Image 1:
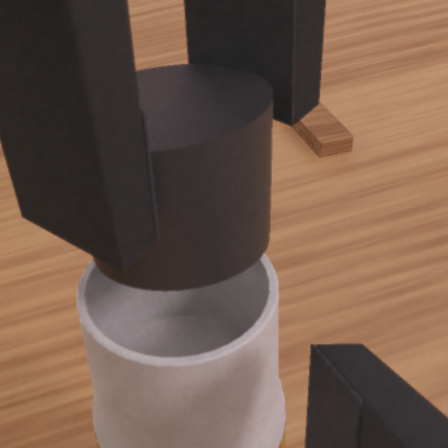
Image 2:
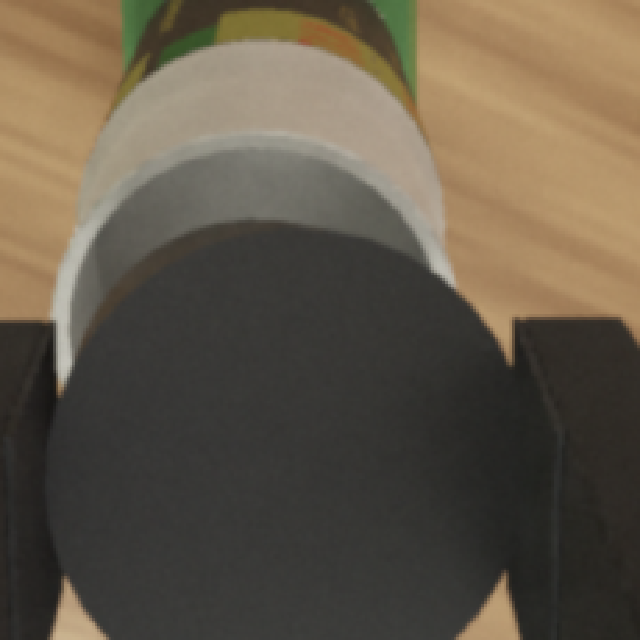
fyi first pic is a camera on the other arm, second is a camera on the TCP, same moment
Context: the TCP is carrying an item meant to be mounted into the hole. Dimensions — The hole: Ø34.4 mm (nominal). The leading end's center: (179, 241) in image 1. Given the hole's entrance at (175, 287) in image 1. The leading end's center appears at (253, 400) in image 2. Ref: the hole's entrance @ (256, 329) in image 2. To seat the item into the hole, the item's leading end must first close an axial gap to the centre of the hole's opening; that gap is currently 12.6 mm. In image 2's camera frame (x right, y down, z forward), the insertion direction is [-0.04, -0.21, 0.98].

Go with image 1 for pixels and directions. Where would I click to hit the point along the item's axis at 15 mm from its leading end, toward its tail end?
(170, 164)
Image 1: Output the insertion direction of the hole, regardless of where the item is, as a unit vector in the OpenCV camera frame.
[0.13, 0.74, 0.66]
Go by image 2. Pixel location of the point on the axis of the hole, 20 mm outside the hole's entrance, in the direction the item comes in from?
(252, 408)
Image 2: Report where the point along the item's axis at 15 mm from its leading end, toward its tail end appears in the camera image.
(275, 438)
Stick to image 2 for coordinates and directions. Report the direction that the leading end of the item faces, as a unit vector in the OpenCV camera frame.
[-0.17, -0.05, 0.99]
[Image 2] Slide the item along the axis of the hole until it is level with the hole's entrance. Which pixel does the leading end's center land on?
(256, 351)
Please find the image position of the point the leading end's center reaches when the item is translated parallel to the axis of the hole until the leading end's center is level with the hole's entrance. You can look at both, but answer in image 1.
(184, 291)
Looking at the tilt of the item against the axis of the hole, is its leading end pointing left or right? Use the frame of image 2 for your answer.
left
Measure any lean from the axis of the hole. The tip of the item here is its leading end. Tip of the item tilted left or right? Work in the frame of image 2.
Left
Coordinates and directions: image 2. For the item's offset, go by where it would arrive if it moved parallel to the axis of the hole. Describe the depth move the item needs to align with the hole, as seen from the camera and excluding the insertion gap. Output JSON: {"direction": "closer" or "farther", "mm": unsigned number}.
{"direction": "closer", "mm": 2.1}
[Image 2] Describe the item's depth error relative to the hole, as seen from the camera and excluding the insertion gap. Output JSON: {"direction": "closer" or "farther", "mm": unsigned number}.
{"direction": "farther", "mm": 2.1}
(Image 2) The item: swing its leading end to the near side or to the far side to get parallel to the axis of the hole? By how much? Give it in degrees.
10° to the near side
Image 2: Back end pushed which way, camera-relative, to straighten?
Away from the camera.
